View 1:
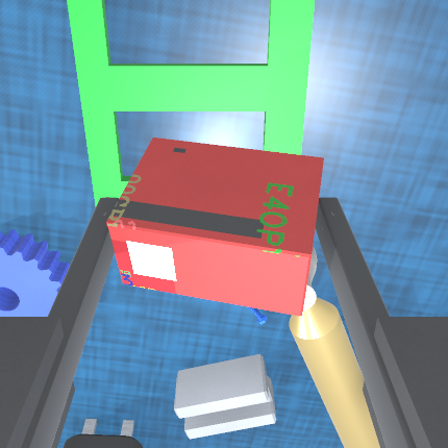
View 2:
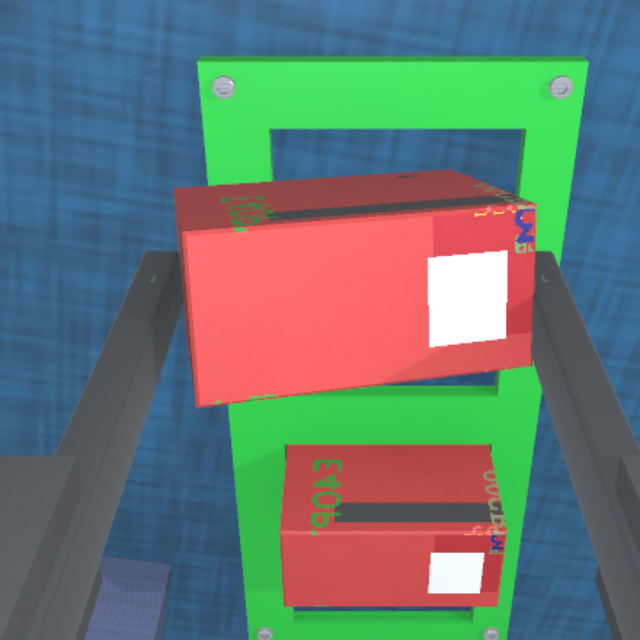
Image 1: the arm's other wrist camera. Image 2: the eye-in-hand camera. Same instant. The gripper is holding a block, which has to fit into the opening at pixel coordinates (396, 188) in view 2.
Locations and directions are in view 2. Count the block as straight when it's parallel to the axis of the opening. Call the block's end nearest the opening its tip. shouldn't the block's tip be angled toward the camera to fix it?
yes
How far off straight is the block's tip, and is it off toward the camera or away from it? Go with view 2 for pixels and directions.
15°, away from the camera
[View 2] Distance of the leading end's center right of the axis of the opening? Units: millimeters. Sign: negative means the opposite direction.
-17.3
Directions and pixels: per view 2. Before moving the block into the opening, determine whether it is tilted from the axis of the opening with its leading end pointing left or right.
left
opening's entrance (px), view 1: (190, 147)
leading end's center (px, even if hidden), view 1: (236, 178)
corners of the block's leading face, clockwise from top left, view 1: (155, 137), (322, 157), (313, 217), (164, 196)
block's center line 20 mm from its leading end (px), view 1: (223, 219)
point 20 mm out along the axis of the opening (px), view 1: (188, 169)
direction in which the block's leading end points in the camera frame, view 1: [0.23, -0.67, 0.70]
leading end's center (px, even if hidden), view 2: (319, 245)
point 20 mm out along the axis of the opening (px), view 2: (400, 227)
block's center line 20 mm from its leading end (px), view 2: (340, 270)
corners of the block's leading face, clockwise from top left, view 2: (176, 190), (447, 171), (447, 295), (187, 322)
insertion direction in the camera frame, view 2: [0.00, -0.49, 0.87]
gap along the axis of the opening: 28.0 mm
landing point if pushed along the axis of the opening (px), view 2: (322, 188)
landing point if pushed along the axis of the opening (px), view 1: (234, 147)
